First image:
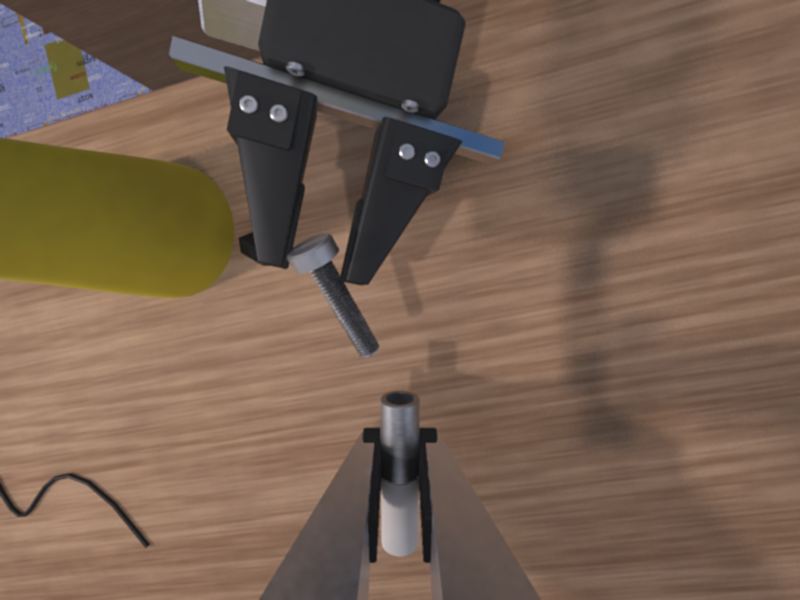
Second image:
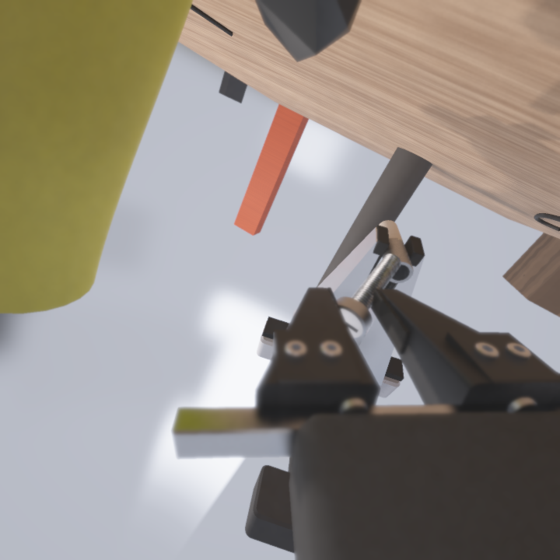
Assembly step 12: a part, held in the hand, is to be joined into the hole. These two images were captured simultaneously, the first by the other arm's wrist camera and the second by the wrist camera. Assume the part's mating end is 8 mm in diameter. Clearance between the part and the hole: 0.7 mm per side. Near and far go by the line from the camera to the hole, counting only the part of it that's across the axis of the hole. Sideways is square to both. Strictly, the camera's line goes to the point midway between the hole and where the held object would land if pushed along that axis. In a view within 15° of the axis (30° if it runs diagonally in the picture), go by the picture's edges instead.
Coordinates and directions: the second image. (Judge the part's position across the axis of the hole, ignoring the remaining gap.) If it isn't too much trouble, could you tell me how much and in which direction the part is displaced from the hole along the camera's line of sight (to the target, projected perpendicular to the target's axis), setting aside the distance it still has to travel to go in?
15.1 mm toward the camera
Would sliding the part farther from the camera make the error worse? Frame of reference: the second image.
No
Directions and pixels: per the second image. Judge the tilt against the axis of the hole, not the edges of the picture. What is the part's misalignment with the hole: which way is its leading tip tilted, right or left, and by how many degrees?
Right, 28.7 degrees
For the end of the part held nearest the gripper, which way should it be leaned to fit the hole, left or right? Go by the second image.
right
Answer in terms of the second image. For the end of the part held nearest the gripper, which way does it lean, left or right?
left
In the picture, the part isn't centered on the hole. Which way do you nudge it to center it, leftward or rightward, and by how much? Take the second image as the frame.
Rightward, 1.5 mm
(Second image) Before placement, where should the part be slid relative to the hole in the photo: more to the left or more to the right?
It should be slid more to the right.
